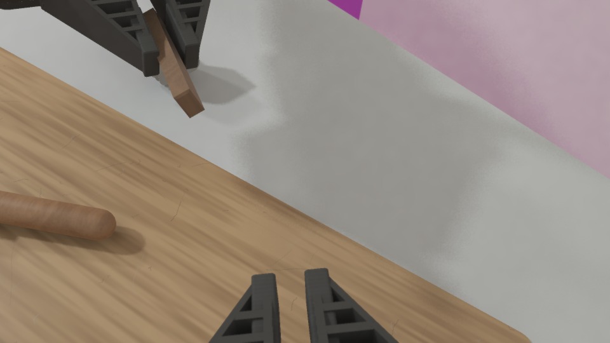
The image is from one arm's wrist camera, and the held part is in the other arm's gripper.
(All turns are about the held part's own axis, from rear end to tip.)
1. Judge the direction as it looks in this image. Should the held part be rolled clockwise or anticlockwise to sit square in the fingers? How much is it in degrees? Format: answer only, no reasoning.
clockwise, 27 degrees
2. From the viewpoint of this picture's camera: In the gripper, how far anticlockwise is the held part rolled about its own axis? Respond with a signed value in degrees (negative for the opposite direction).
27
